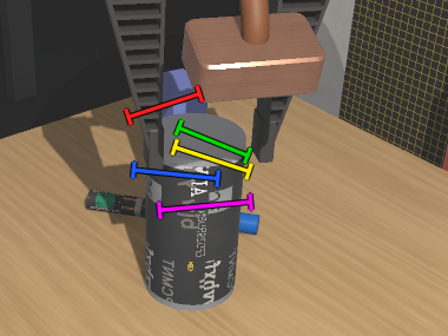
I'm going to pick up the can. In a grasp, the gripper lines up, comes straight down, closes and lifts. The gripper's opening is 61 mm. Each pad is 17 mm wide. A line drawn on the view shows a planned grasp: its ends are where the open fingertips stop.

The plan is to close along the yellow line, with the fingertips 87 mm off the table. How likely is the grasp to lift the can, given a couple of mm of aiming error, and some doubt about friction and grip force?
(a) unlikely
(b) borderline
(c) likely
a
